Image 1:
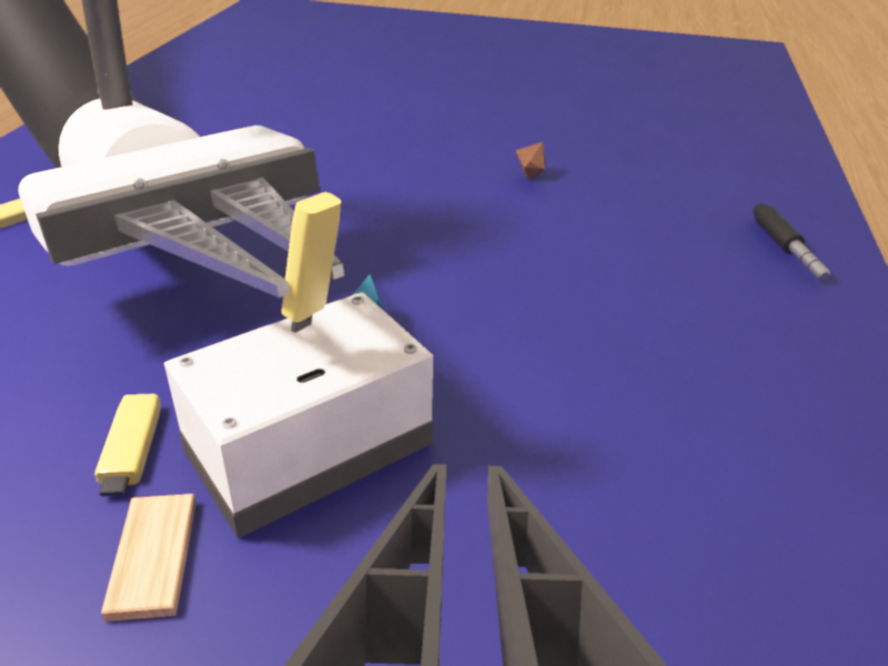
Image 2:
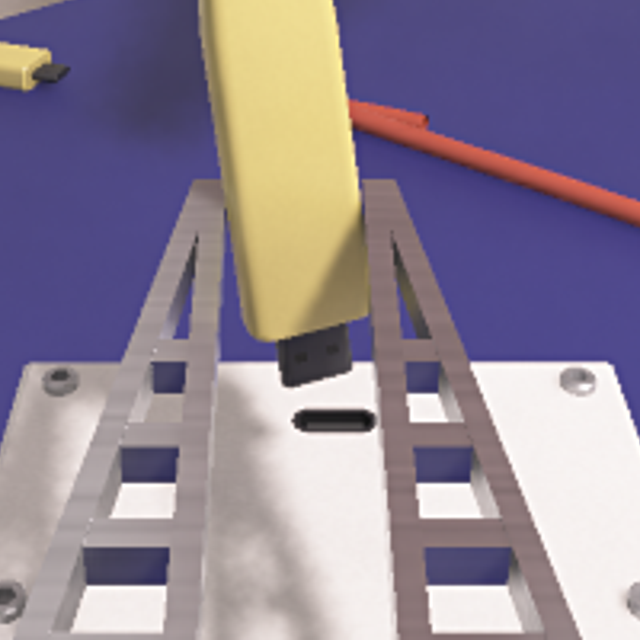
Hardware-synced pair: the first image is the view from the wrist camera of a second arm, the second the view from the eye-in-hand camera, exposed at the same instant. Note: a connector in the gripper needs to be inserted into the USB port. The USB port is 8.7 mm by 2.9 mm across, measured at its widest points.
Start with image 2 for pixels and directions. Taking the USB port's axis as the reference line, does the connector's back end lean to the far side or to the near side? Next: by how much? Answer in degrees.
8 degrees to the far side

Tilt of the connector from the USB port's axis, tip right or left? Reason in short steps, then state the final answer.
Tip at (317, 376)
30 mm back along its center line: (280, 115)
If it were straight, that would be at (319, 129)
The difference has a component of 39.6 px left
At about 9.46 px/mm, that's 39.6 / 9.46 = 4.2 mm
Its back end leans asin(4.2 / 30) = 8° that way, so its tip points right
Final answer: right

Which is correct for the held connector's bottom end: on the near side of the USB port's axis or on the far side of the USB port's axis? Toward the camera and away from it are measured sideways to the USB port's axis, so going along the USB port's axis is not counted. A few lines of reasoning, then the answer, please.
Image 2: tip at (317, 376), USB port at (334, 420)
Image 1: tip at (301, 327), USB port at (310, 375)
Let g be the gap along the axis, d the offset away from image 2's camera, and s the offset to the right in image 2
s ≈ -2.0 mm
In image 2 it looks 4.4 mm out along the axis: 0.79 g + 0.62 d = 4.4
In image 1 it looks 15.6 mm out along the axis: 0.77 g - 0.59 d - 0.24 s = 15.6
Solving: g = 12.7 mm, d = -9.1 mm
Final answer: near side

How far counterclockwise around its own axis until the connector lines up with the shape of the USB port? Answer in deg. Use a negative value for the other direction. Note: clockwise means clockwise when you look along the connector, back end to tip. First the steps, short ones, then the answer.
Across its tip, its midline runs from (282, 386) to (352, 367)
Matched to the USB port, that would run from (280, 381) to (354, 372)
So it's rolled about 16° counterclockwise
Final answer: -16

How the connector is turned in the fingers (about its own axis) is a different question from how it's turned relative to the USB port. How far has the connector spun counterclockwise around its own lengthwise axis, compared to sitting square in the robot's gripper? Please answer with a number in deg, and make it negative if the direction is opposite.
15
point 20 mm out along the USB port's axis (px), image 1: (306, 325)
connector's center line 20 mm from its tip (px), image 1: (308, 276)
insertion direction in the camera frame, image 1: [-0.03, 0.80, 0.60]
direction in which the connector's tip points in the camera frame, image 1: [-0.22, 0.76, 0.61]
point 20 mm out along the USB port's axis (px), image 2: (336, 272)
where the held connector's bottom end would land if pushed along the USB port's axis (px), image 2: (316, 473)
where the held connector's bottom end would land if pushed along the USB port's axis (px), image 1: (304, 358)
